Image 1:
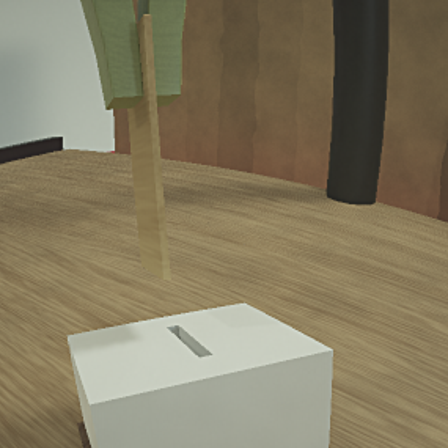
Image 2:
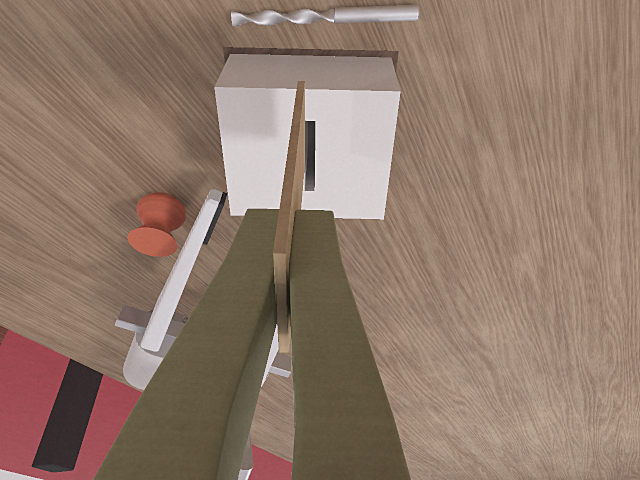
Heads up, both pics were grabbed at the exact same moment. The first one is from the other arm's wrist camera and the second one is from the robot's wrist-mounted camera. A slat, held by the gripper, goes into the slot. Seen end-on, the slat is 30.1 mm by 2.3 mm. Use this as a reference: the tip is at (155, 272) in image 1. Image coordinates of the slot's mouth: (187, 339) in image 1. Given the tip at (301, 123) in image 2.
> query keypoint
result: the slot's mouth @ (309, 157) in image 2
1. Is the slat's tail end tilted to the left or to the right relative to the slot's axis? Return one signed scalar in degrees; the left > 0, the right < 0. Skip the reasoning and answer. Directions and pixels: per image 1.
0
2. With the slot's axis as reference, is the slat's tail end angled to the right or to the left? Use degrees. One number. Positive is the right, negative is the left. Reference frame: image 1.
0
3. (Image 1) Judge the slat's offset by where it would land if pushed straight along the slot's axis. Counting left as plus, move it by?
-8.4 mm
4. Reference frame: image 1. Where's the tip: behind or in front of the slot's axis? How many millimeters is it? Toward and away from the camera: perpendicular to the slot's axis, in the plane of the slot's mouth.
22.0 mm behind
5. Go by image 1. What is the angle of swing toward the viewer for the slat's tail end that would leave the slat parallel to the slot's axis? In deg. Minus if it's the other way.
0
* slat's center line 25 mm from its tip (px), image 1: (148, 199)
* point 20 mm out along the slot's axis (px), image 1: (182, 276)
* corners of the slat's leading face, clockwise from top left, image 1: (141, 266), (147, 265), (171, 279), (163, 280)
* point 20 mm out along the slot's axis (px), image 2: (307, 185)
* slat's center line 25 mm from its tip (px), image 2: (297, 161)
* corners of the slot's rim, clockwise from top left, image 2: (304, 120), (315, 120), (314, 191), (304, 190)
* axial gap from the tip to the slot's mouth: 17.7 mm
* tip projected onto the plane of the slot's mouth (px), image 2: (304, 102)
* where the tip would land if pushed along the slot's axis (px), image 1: (160, 321)
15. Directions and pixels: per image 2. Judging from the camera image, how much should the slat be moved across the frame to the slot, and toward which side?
4.1 mm toward the right
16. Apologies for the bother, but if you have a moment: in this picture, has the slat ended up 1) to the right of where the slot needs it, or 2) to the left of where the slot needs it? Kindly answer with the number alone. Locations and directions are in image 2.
2
